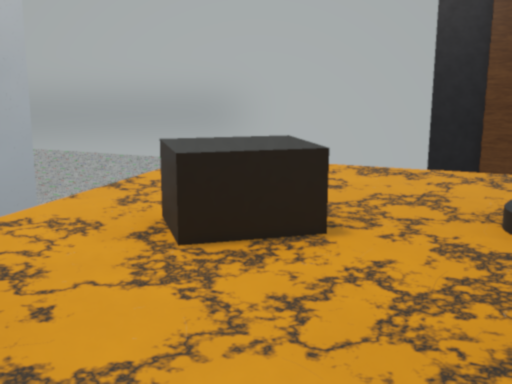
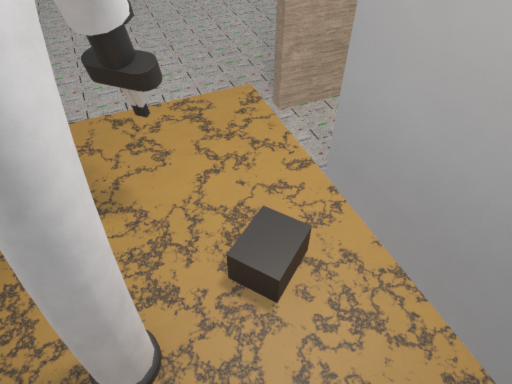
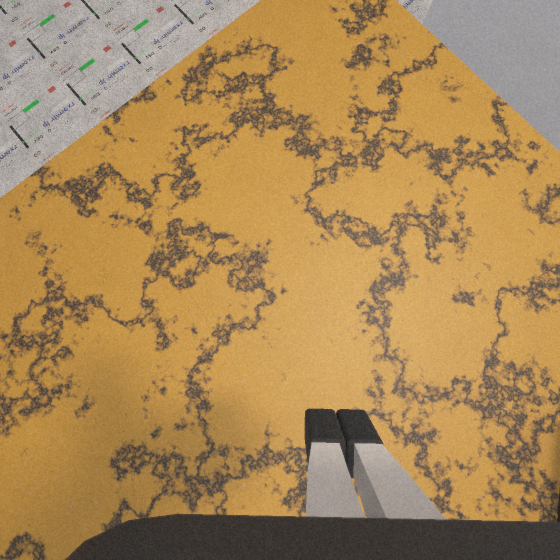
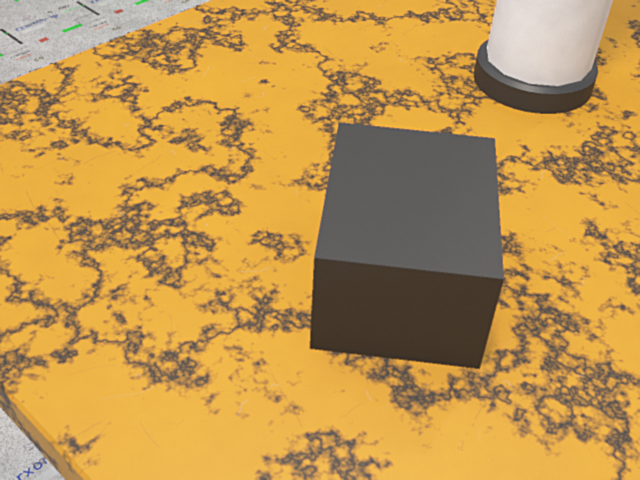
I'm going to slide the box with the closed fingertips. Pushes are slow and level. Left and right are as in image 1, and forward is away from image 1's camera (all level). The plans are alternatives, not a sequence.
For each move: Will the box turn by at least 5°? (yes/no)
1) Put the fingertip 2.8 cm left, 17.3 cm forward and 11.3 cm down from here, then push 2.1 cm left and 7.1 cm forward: yes
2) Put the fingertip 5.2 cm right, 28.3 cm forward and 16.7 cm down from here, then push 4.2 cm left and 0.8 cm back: no
